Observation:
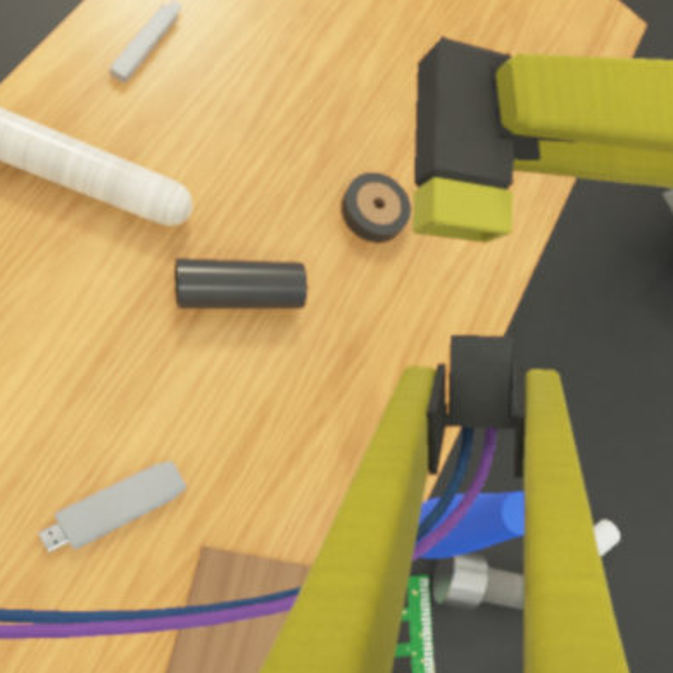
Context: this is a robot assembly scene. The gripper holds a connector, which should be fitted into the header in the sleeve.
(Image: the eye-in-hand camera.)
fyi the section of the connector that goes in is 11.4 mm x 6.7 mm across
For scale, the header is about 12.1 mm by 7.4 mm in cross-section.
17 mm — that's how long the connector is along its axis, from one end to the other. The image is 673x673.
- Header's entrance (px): [461, 233]
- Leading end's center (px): [482, 336]
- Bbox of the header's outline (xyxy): [423, 225, 500, 241]
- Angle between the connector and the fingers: 61°
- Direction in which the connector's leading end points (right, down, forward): [0.03, -1.00, 0.02]
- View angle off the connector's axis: 85°
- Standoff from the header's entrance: 18.4 mm
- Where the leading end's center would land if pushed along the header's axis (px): [485, 236]
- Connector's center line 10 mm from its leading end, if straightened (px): [480, 391]
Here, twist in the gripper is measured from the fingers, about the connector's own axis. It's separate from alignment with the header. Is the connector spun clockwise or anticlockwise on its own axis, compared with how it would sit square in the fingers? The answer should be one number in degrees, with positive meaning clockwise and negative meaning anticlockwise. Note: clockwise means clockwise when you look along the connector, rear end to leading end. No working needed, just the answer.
0
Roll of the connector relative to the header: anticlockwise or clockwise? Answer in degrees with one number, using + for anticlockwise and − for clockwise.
28
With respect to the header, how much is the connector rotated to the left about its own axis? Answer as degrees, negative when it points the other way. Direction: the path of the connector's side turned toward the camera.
28
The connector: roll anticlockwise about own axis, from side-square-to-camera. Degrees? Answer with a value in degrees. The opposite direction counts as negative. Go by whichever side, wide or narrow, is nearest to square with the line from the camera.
2
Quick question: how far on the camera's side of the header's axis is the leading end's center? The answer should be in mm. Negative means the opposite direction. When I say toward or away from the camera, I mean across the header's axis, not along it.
-1.8
